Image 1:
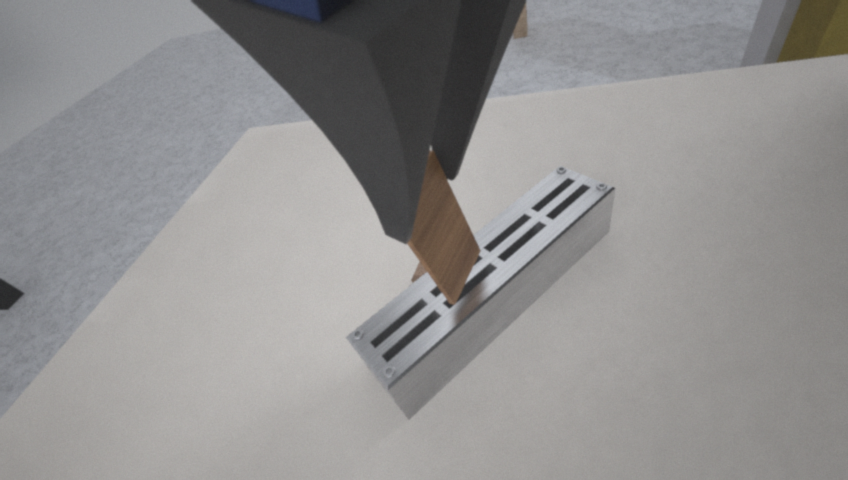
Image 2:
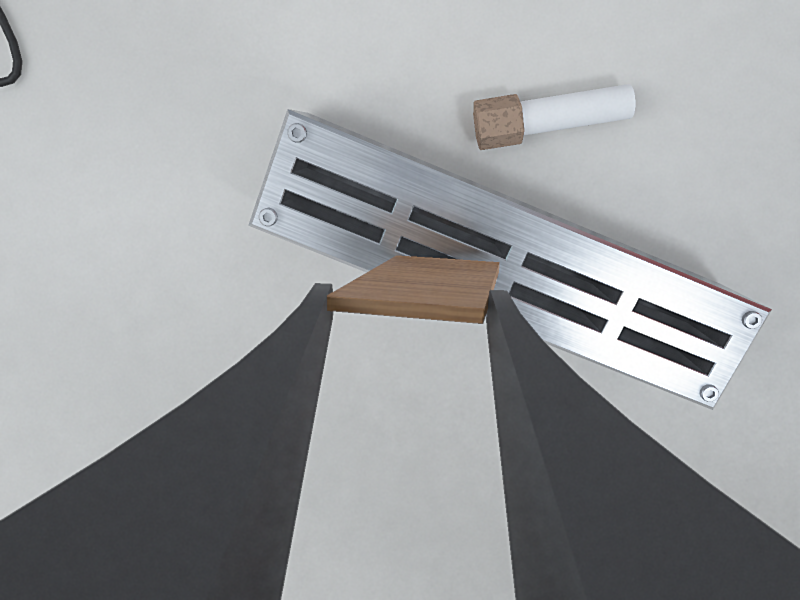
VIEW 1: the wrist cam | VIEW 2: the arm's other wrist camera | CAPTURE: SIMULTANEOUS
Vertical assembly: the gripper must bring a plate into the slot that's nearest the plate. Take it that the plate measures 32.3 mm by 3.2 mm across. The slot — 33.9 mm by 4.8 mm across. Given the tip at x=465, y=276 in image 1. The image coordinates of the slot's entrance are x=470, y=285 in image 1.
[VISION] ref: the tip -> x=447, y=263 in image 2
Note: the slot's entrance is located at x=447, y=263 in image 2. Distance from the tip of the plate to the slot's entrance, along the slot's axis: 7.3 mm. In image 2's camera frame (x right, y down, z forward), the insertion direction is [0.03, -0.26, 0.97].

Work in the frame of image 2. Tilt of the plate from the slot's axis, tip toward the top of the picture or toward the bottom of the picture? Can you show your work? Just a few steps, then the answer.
Tip at x=447, y=263
50 mm back along its center line: x=420, y=291
If it were straight, that would be at x=457, y=307
The difference has a component of 14.6 px toward the top of the picture
At about 4.12 px/mm, that's 14.6 / 4.12 = 3.5 mm
Its rear end leans asin(3.5 / 50) = 4° that way, so its tip points toward the bottom of the picture
So: down
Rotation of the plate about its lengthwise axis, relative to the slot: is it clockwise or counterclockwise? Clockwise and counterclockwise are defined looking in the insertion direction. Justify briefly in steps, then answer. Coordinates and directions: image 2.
Across its tip, its midline runs from x=396, y=260 to x=499, y=267
Matched to the slot, that would run from x=400, y=243 to x=494, y=284
So it's rolled about 20° counterclockwise
So: counterclockwise
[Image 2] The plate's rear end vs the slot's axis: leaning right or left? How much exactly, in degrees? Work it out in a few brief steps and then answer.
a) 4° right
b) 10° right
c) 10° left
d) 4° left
Tip at x=447, y=263
50 mm back along its center line: x=420, y=291
If it were straight, that would be at x=457, y=307
The difference has a component of 36.7 px left
At about 4.27 px/mm, that's 36.7 / 4.27 = 8.6 mm
Its rear end leans asin(8.6 / 50) = 10° that way, so its tip points right
So: c
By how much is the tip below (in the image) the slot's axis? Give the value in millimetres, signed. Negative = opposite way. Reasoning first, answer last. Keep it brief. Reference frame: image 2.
Tip at x=447, y=263, slot at x=447, y=263
Gap along the axis ≈ 7.3 mm
Pushed straight in, it lands at x=445, y=259
Its miss has a component of 4.1 px toward the top of the picture
Scale that way ≈ 3.03 px/mm
Offset = 4.1 / 3.03 = 1.4 mm
So: -1.4
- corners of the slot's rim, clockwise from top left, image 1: x=443, y=303, x=490, y=263, x=496, y=267, x=449, y=308
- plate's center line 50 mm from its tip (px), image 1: x=431, y=216
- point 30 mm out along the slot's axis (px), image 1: x=461, y=246
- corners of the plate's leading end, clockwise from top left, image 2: x=396, y=255, x=499, y=262, x=498, y=272, x=396, y=265
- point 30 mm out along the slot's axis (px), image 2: x=452, y=285
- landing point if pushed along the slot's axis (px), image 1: x=467, y=285
